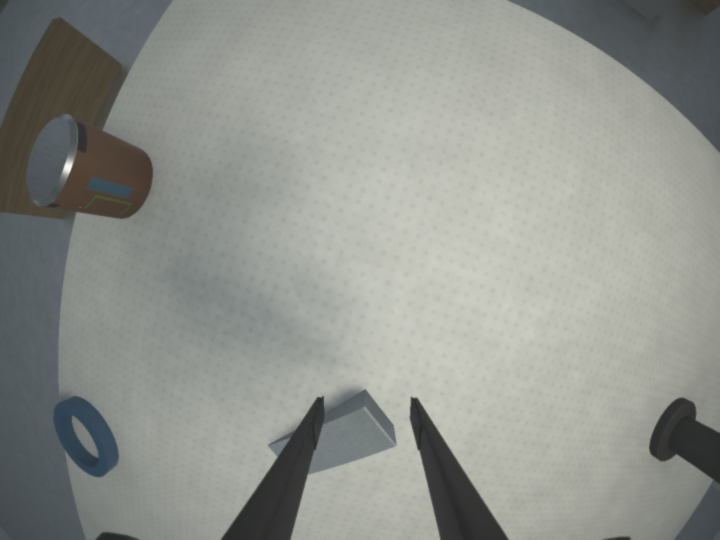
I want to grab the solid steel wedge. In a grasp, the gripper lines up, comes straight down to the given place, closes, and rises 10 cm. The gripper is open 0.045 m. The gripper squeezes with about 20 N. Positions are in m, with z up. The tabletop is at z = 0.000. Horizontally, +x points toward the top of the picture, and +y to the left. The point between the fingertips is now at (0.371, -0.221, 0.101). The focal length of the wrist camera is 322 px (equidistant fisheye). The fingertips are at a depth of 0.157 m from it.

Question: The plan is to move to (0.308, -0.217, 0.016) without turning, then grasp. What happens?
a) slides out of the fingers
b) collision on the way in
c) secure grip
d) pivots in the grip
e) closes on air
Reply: b

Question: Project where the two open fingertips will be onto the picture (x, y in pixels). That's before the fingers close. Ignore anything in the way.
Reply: (335, 429) and (389, 429)

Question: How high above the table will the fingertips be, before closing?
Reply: 0.016 m

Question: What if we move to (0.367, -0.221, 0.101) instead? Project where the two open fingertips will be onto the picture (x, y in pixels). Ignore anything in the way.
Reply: (324, 413) and (409, 413)

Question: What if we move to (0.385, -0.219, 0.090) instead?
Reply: (322, 375) and (404, 375)
